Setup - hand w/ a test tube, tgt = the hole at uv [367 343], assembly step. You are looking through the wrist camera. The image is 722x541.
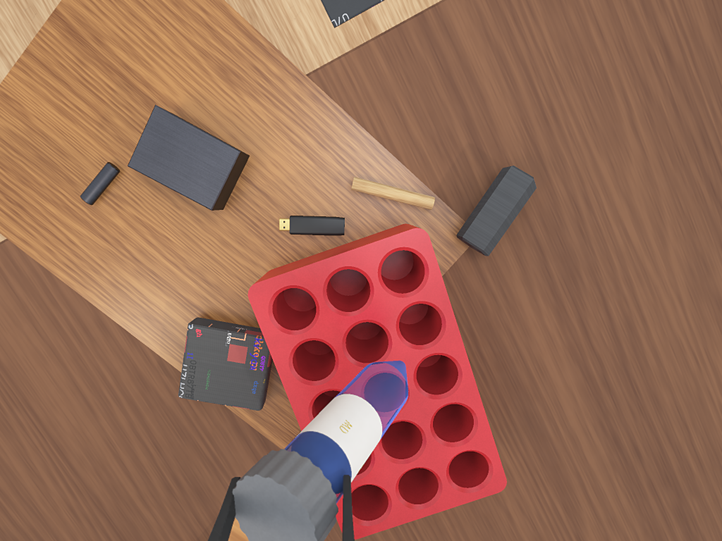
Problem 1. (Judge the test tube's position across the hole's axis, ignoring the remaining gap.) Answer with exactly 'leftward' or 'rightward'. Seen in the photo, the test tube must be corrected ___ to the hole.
leftward
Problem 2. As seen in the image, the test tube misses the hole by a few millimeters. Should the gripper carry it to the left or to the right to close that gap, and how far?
To the left, 14.5 mm
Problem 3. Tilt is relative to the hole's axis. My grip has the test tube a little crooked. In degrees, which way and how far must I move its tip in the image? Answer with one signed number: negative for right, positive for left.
28°
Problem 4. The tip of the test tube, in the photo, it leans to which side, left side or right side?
right
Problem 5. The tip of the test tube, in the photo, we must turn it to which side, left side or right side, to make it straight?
left
